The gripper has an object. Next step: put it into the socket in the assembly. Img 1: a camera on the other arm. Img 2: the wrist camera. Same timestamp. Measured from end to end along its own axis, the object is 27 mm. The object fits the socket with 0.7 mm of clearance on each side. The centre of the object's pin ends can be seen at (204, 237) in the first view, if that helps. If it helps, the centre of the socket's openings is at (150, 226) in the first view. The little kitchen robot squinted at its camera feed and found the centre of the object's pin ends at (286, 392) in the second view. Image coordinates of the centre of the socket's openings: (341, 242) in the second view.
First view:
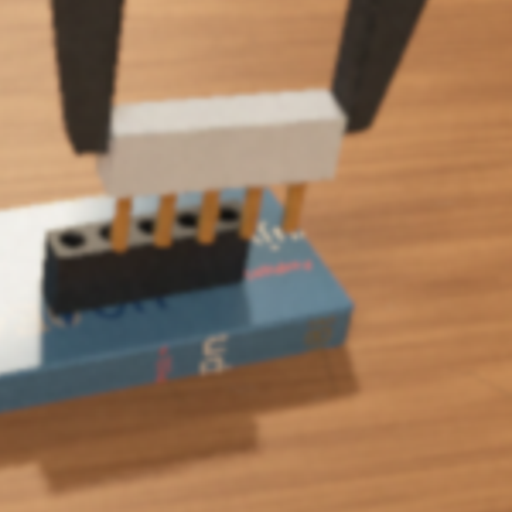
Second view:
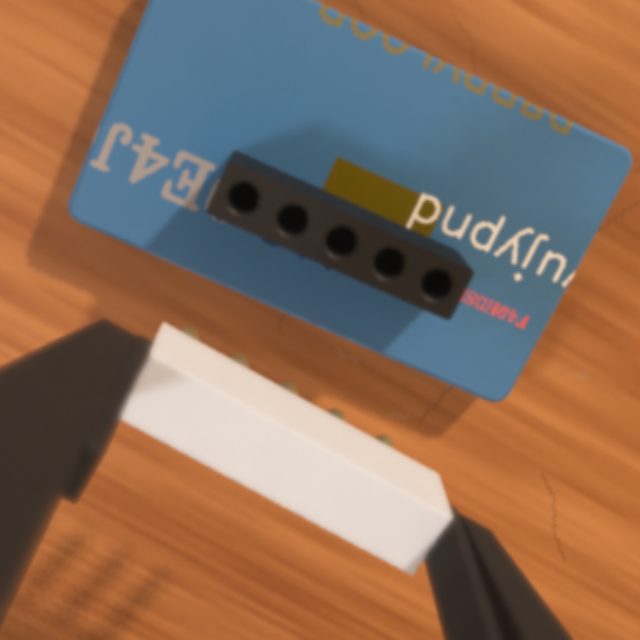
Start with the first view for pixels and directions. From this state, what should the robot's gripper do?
Roll the object 6° anticlockwise, as seen from its back end. Move the object 10.1 mm to the left and 18.2 mm away from the viewer. Then guide it straight in.

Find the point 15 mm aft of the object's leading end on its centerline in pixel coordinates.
(215, 168)

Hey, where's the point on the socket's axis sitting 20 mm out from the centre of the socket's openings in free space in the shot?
(162, 140)

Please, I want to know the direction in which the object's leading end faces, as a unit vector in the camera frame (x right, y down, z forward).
[-0.09, 0.79, 0.61]

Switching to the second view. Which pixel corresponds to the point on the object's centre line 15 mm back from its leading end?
(285, 430)

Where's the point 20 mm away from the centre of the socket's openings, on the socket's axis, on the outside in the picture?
(348, 271)

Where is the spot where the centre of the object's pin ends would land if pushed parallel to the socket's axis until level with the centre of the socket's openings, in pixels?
(286, 363)

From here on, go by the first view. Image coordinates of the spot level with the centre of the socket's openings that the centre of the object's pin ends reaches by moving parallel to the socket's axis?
(195, 293)
